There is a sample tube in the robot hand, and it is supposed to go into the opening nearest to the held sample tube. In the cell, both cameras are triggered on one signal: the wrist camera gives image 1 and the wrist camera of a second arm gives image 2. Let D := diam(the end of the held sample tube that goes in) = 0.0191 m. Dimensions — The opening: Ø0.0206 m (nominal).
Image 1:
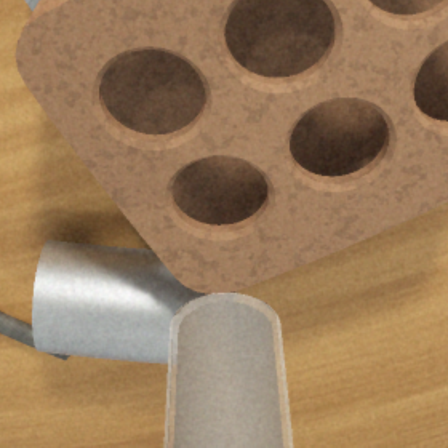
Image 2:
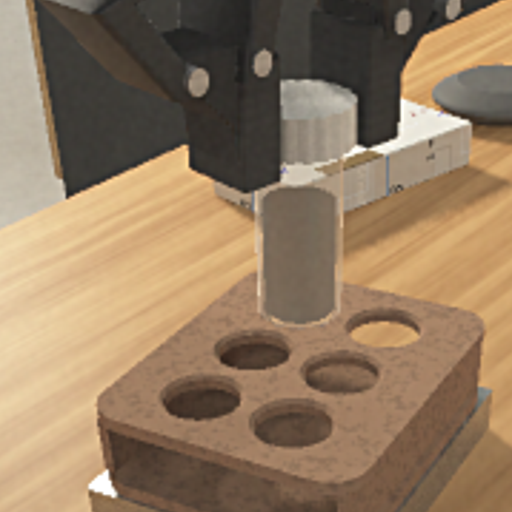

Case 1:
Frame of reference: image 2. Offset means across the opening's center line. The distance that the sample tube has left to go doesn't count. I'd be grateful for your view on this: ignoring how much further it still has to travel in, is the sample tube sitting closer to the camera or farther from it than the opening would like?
closer

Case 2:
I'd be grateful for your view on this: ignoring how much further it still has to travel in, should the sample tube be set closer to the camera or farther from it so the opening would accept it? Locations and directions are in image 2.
farther

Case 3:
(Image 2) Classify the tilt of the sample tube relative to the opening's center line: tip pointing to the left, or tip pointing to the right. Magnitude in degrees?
1 degree left

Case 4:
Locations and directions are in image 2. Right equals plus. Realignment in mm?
-2.2 mm

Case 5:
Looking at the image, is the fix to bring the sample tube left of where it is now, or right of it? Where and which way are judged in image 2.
The fix is to bring it left.
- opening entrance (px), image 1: (220, 200)
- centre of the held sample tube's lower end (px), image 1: (225, 325)
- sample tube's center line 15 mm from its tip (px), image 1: (227, 394)
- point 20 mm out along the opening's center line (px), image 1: (220, 266)
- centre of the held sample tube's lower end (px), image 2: (299, 311)
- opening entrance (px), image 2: (293, 422)
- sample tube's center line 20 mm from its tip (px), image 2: (299, 229)
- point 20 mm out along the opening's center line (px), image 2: (291, 352)
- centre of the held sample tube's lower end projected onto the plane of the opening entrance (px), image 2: (302, 426)
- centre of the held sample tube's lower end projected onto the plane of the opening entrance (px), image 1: (223, 211)
